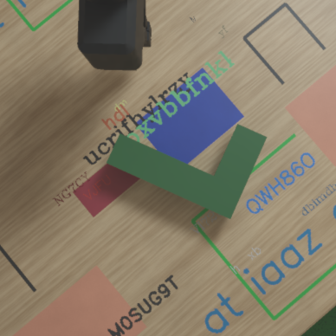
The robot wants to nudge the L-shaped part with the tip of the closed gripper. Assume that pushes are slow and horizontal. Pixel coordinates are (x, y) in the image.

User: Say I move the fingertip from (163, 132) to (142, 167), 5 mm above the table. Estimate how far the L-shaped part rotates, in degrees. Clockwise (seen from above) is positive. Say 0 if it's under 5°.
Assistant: -23
